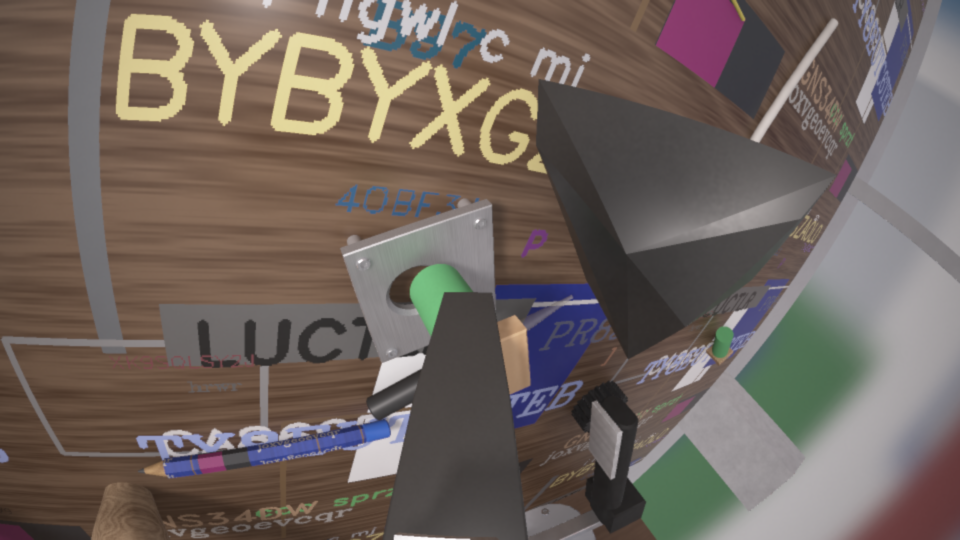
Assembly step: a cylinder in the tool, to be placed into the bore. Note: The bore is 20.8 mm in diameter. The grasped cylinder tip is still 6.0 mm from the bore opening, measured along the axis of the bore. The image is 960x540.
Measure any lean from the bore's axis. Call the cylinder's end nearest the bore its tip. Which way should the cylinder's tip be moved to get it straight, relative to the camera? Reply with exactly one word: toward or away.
toward
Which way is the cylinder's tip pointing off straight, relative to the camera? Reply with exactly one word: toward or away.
away
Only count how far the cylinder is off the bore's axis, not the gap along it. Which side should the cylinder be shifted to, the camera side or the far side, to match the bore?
The far side, 2.9 mm.
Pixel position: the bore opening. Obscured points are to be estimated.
(417, 291)
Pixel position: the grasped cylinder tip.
(436, 288)
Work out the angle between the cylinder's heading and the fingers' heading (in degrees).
30°
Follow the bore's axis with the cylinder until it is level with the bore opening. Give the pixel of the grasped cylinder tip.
(430, 277)
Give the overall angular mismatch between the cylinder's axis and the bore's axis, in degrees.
10°
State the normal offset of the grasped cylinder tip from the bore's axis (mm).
7.1 mm
